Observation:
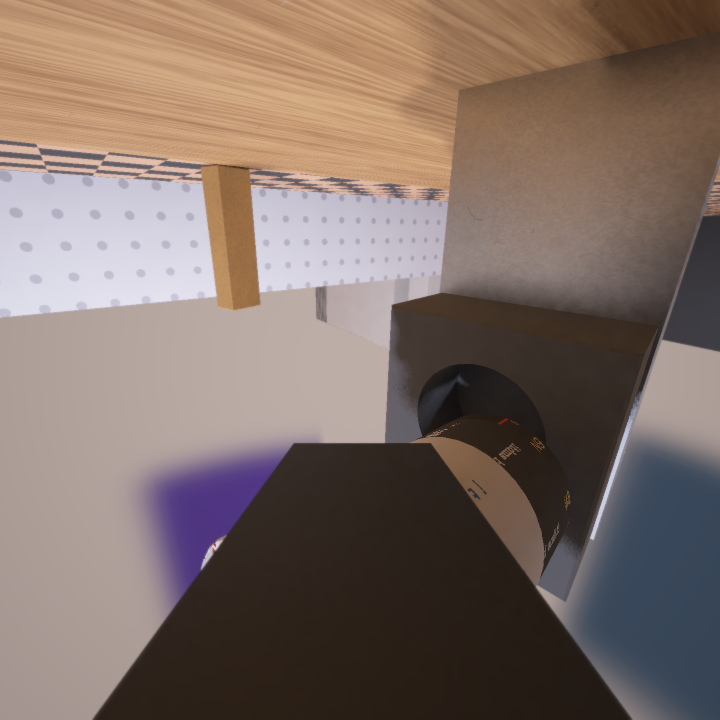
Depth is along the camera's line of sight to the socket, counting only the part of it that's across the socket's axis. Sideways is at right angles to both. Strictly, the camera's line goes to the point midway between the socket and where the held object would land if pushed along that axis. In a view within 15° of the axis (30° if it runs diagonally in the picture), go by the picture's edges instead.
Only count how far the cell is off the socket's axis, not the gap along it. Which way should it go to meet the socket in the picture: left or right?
Left
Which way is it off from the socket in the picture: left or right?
Right
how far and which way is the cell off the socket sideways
11.4 mm right
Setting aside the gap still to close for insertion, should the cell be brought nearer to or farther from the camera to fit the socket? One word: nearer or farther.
nearer
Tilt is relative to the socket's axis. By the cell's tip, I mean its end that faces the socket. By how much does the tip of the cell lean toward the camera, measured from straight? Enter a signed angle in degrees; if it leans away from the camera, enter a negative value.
-7°
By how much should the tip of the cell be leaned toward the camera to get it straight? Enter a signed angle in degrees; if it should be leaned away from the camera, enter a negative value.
7°
